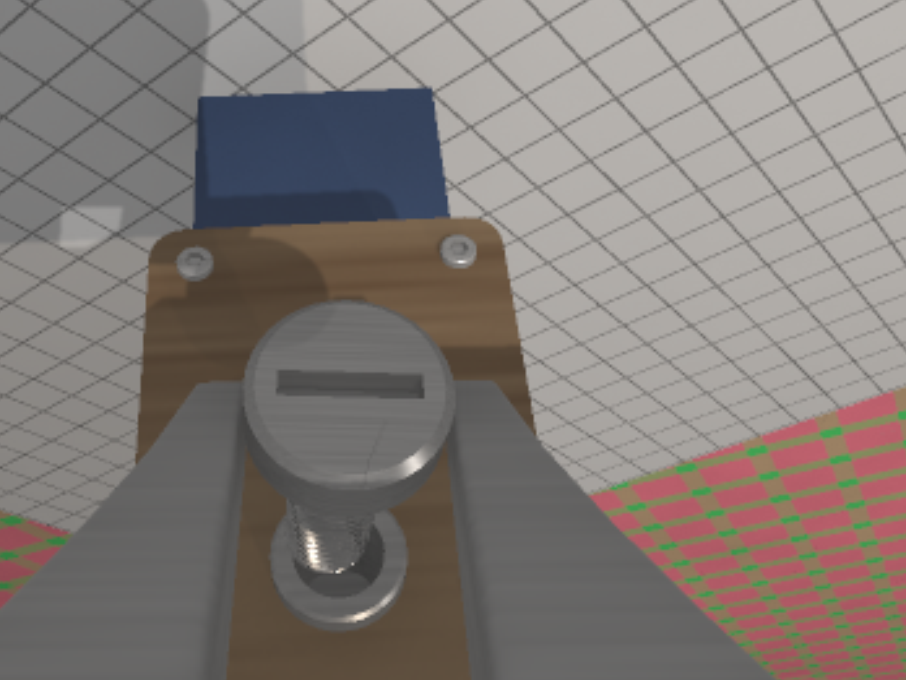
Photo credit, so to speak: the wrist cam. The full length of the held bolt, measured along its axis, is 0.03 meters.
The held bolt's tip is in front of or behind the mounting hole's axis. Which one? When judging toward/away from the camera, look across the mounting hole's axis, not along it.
Behind

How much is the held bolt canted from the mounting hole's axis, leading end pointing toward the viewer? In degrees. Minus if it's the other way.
-1.6

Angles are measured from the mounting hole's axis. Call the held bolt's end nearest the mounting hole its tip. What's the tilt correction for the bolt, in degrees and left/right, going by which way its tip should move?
4.3° right
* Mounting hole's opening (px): (338, 552)
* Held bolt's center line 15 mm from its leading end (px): (337, 469)
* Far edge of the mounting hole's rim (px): (336, 509)
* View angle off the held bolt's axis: 20.4°
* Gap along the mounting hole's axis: 0.002 m
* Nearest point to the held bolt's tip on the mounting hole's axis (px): (338, 546)
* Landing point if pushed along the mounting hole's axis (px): (327, 540)
